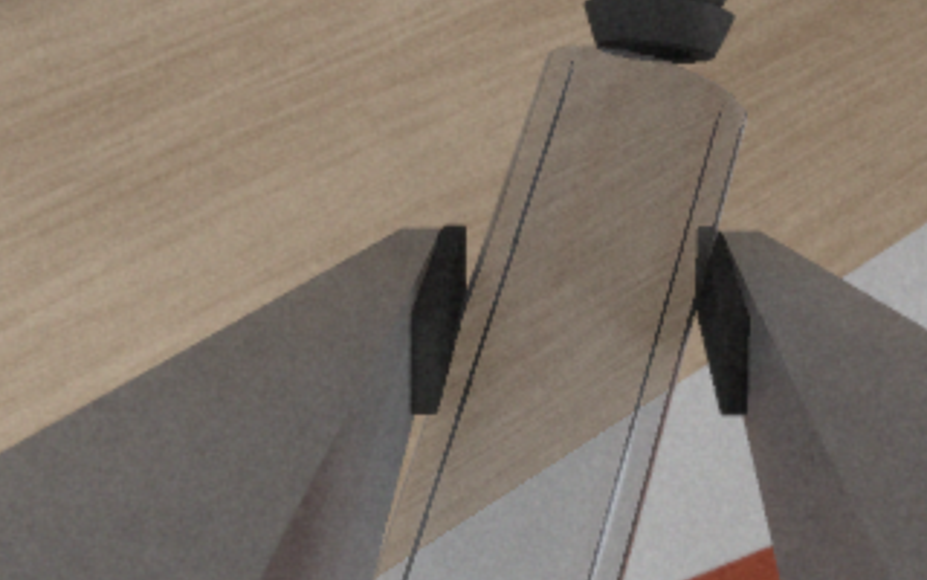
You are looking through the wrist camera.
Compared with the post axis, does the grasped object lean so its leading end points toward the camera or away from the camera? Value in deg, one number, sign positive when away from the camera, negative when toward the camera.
8
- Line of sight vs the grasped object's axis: 73°
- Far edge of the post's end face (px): x=654, y=61
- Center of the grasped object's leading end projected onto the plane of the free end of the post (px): x=649, y=54
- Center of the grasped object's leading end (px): x=646, y=87
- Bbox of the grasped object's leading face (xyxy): [546, 42, 748, 127]

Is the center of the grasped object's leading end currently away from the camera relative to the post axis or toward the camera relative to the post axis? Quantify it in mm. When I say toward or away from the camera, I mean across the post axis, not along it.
1.7 mm away
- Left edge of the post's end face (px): x=595, y=46

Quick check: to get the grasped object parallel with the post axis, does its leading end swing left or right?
Left

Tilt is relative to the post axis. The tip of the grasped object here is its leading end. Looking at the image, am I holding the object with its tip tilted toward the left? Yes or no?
No
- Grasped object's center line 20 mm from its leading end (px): x=573, y=327
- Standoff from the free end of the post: 2.7 mm
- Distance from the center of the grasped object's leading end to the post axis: 1.7 mm
